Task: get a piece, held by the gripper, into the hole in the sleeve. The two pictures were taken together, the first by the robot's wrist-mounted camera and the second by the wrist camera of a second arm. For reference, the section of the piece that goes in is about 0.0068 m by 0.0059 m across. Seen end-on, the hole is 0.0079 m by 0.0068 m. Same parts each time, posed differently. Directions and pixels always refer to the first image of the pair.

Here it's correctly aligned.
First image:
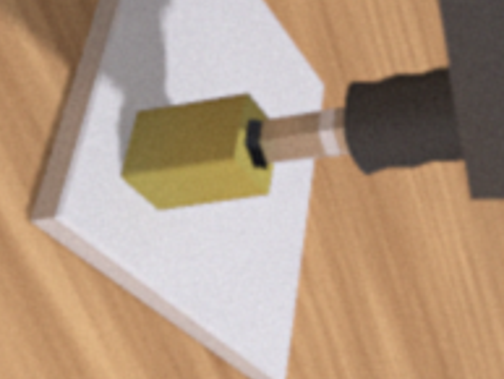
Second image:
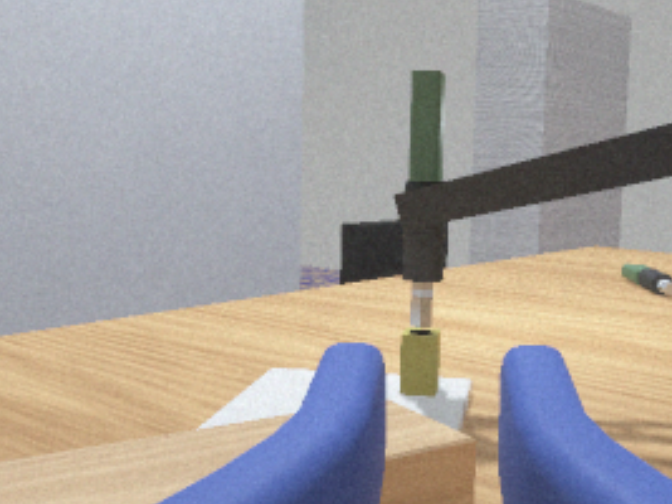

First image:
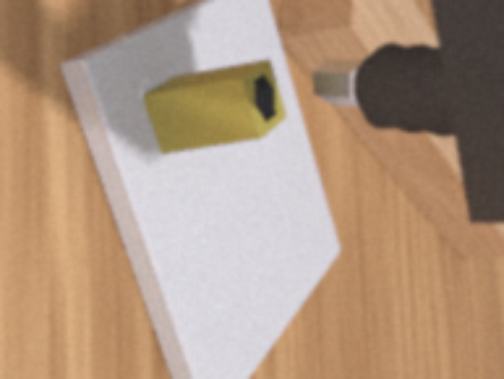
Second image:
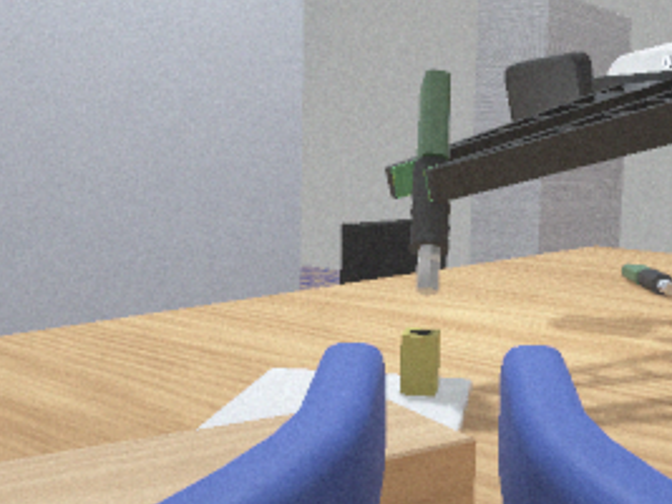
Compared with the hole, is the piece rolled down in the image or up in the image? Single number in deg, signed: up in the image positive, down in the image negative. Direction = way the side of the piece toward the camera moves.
-16
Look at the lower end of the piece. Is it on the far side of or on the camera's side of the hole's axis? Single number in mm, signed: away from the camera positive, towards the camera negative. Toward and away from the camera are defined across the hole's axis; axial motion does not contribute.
-1.5
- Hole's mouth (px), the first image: (265,98)
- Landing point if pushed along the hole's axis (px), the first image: (259,92)

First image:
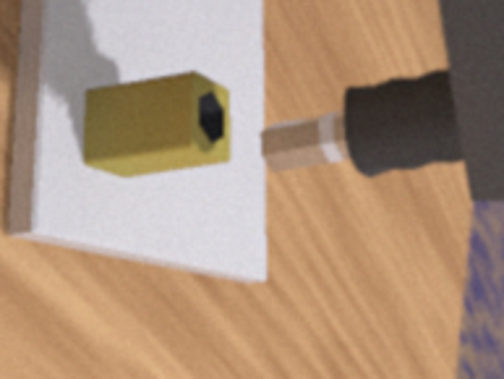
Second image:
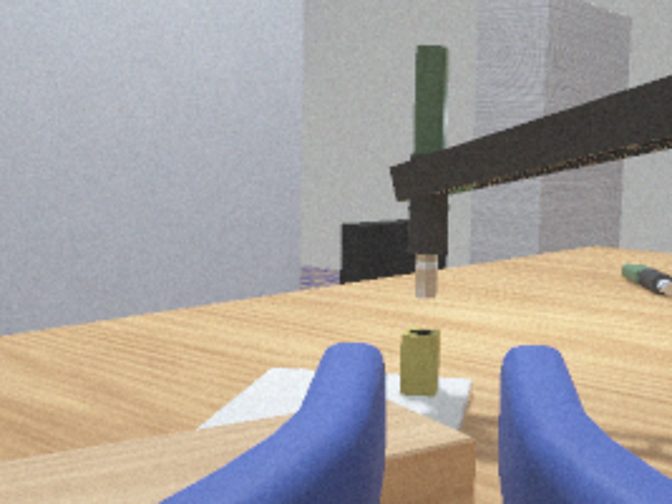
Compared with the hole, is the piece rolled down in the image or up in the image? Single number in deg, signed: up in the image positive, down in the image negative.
1
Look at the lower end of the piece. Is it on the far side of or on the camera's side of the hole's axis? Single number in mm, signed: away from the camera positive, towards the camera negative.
-2.2
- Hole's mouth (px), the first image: (212,117)
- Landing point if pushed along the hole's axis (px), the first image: (210,157)

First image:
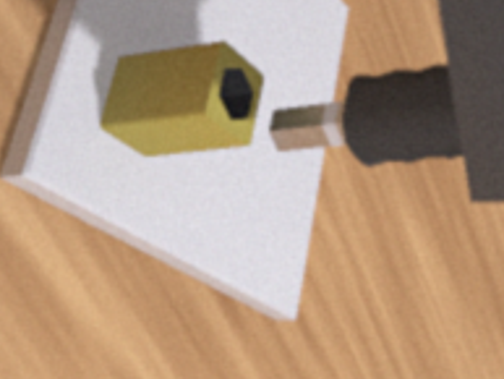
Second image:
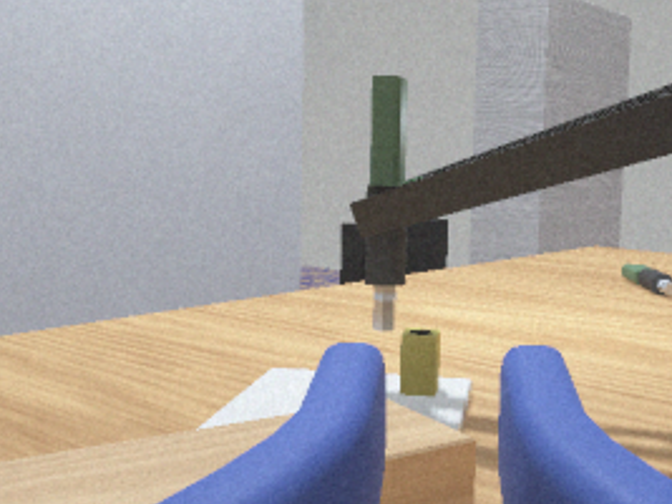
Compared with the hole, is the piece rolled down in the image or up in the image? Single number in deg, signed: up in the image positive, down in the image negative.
1
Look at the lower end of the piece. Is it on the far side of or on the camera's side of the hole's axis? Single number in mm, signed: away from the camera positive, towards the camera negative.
8.8
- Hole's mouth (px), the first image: (236,93)
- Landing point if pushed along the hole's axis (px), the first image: (279,130)

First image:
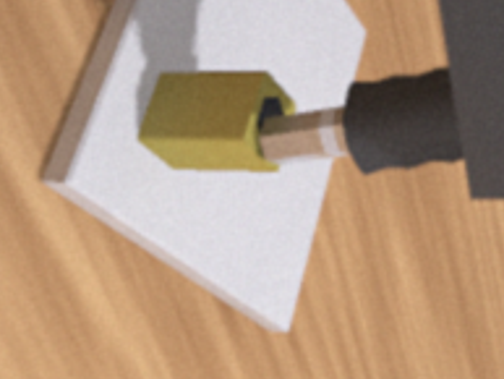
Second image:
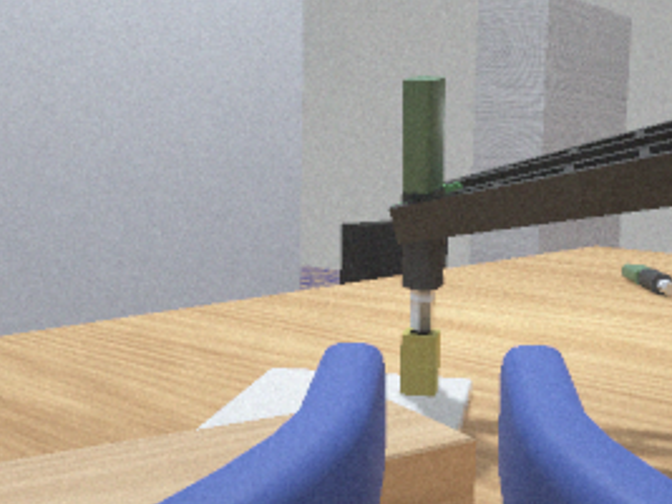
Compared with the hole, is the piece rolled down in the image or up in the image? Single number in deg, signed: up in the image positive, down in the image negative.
12
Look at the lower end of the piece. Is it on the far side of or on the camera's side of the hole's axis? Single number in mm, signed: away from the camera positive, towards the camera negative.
-1.4
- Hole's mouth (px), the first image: (271,122)
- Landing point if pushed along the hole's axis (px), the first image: (266,142)
